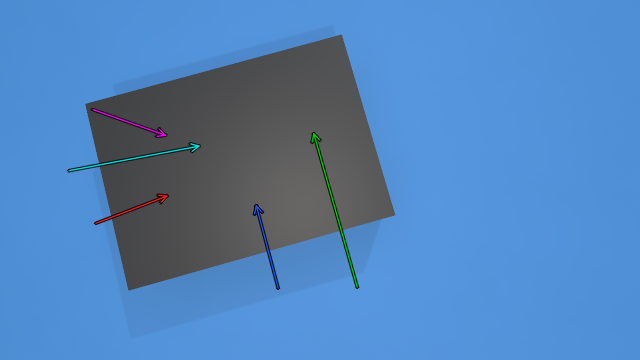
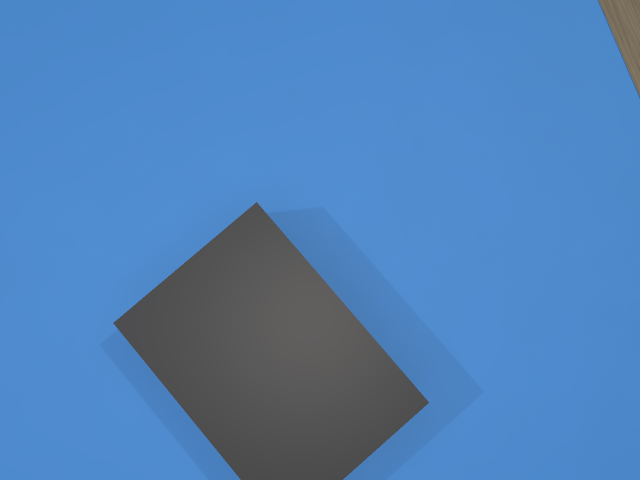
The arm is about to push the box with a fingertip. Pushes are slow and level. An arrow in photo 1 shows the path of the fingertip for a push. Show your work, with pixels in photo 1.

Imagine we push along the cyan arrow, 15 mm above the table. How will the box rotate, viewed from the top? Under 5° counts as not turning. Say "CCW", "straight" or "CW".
Center of mass: [245, 163]
Path: [68, 170] to [198, 146]
Looking along the push, its line passes 18 mm left of the center of mass.
Pushing on the left turns it clockwise.
Answer: CW
